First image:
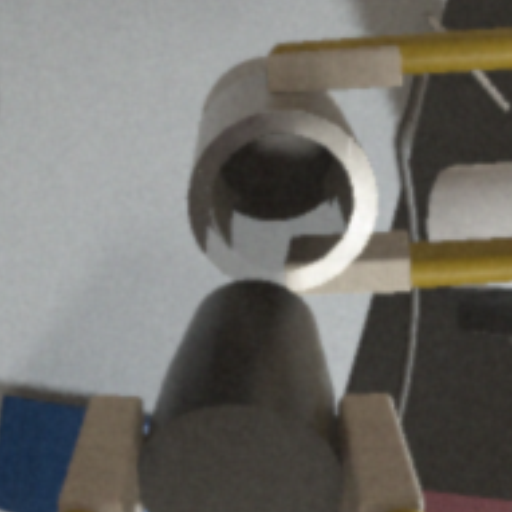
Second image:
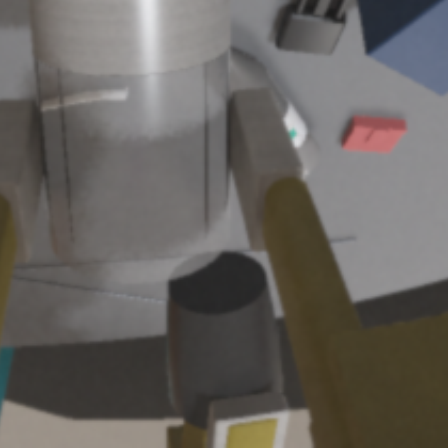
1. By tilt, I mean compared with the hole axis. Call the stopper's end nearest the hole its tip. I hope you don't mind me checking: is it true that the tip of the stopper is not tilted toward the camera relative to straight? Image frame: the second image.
No
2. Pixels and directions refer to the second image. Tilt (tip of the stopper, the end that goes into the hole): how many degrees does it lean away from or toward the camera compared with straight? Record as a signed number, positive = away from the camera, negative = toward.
-5°
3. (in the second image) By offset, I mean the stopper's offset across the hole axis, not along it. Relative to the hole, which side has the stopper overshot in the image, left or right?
Right
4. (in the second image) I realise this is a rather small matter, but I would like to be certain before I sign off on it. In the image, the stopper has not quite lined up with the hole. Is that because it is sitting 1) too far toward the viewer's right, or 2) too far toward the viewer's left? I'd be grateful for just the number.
1
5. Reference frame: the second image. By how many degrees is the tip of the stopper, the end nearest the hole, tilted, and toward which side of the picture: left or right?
5° to the left
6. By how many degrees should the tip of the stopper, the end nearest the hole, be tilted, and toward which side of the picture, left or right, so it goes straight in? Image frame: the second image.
5° to the right
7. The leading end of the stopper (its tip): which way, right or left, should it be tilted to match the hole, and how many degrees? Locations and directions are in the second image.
Right, 5°
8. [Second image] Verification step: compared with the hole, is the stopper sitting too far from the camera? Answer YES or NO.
YES
